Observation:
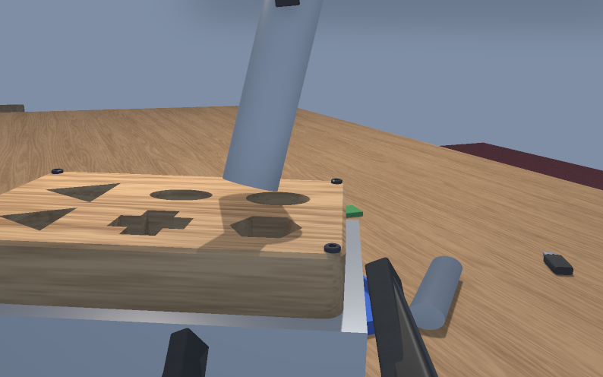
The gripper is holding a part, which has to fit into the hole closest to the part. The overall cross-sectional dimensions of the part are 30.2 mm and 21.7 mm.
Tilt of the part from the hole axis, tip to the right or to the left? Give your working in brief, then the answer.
Tip at (250, 184)
50 mm back along its center line: (271, 92)
If it were straight, that would be at (249, 89)
The difference has a component of 22.7 px to the right
At about 1.95 px/mm, that's 22.7 / 1.95 = 11.6 mm
Its tail end leans asin(11.6 / 50) = 13° that way, so its tip points to the left
Answer: Left
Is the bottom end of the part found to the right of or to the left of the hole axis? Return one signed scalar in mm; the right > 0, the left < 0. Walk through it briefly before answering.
Tip at (250, 184), hole at (278, 198)
Gap along the axis ≈ 6.8 mm
Pushed straight in, it lands at (250, 196)
Its miss has a component of 27.8 px to the left
Scale that way ≈ 1.87 px/mm
Offset = 27.8 / 1.87 = 14.9 mm
Answer: -14.9
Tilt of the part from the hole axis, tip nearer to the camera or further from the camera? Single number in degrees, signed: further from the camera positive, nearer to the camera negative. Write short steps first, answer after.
If it were straight, the part would be seen about 75° from end-on
It's seen about 84° from end-on
Its tail end leans 84 - 75 = 9° further from the camera, so its tip points nearer to the camera
Answer: -9
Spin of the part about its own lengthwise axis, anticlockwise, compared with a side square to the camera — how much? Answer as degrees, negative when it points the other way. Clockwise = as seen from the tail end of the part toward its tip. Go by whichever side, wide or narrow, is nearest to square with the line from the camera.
-7
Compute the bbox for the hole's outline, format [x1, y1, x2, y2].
[245, 191, 309, 205]
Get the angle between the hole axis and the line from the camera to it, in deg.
74°
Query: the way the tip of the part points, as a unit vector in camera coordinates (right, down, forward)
[-0.24, 0.97, 0.10]
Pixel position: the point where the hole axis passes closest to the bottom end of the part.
(278, 186)
